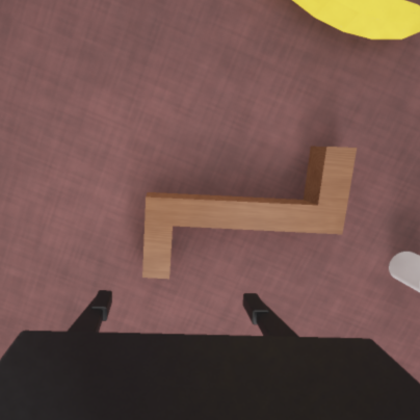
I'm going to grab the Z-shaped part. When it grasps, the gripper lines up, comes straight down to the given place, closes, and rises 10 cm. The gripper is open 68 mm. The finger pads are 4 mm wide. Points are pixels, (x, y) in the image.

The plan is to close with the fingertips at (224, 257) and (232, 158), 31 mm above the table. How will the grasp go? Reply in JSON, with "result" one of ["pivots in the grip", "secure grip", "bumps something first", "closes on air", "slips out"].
{"result": "closes on air"}
